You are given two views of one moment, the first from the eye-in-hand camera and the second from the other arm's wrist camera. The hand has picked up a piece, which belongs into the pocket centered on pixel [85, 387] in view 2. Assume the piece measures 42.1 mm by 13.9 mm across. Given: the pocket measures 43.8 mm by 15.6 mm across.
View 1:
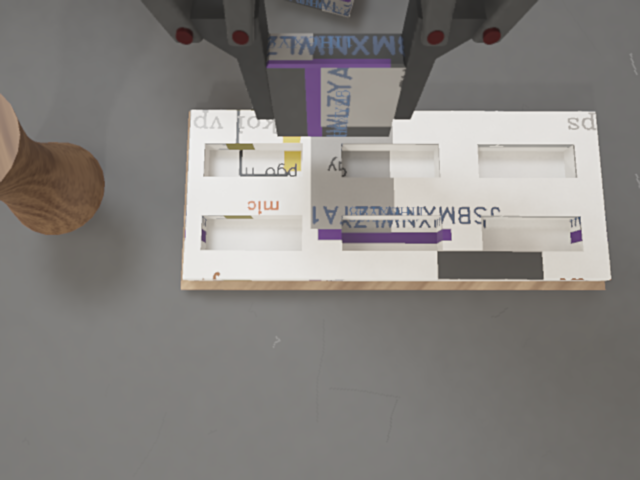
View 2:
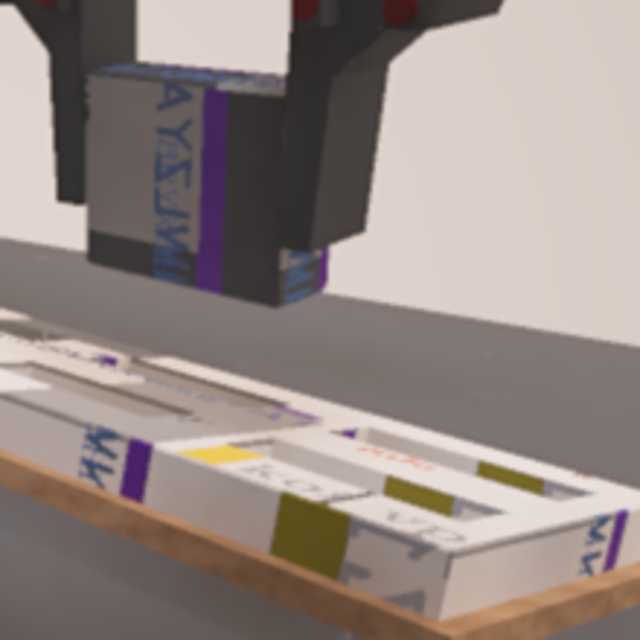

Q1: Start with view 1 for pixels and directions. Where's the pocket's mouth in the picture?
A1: (390, 160)

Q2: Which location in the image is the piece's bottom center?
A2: (332, 123)

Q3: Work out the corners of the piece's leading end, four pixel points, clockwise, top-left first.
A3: (280, 109), (384, 109), (386, 136), (279, 136)

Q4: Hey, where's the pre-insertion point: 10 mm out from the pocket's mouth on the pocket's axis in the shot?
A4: (394, 152)

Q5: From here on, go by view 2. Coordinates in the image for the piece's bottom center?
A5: (200, 277)

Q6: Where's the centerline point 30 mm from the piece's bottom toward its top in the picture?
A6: (206, 110)

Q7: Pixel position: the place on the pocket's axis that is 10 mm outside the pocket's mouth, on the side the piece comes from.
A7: (93, 338)

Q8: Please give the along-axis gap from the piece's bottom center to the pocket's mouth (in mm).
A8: 27.3 mm

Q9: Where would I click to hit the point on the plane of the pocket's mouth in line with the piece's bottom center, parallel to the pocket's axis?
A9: (174, 423)

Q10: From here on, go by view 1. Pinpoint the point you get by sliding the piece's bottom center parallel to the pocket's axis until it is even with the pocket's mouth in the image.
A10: (330, 148)

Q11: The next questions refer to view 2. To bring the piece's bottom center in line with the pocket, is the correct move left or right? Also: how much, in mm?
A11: Left, 17.6 mm

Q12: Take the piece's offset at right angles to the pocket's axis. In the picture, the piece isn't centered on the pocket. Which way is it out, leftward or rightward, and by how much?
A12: Rightward, 17.6 mm

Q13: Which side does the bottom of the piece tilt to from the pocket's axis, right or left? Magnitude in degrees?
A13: Right, 8°

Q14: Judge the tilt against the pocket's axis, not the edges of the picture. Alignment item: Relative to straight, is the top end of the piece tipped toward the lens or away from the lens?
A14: The top end is tipped 11° toward the lens.

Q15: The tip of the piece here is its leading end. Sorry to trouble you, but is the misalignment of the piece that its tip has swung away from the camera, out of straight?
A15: Yes

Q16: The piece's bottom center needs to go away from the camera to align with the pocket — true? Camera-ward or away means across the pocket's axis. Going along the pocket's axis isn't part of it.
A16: Yes

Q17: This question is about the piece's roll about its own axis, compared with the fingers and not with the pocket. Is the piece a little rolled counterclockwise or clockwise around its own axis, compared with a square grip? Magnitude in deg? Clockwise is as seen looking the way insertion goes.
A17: 0°
